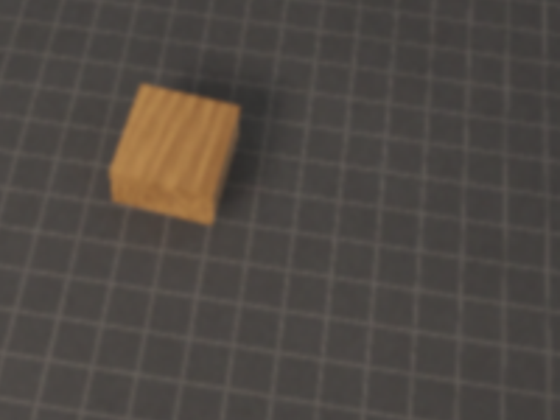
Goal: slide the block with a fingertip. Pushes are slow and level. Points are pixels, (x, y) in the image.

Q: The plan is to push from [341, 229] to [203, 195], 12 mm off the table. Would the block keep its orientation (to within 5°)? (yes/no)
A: no
